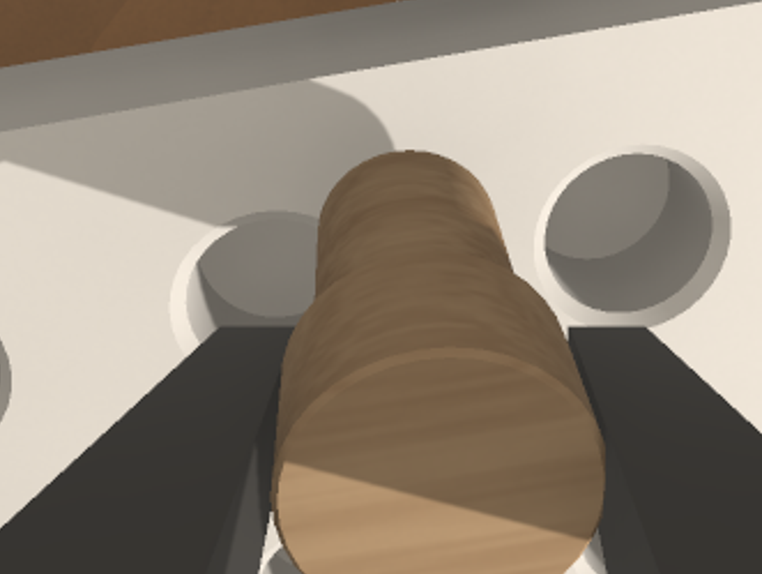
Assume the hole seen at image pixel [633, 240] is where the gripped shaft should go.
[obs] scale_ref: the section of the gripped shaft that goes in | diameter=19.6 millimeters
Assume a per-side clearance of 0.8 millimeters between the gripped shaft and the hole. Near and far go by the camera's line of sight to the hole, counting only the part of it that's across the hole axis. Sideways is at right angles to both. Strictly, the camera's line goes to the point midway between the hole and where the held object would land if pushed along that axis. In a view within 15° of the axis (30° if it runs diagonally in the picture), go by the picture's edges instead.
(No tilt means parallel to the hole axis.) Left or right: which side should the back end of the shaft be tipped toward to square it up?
Right
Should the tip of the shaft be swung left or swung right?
It should be swung left.
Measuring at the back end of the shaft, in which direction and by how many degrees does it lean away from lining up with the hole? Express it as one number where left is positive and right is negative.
+3°
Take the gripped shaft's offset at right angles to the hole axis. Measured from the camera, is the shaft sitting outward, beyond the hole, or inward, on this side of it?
Inward
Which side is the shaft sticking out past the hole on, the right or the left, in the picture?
left
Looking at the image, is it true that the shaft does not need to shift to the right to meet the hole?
No
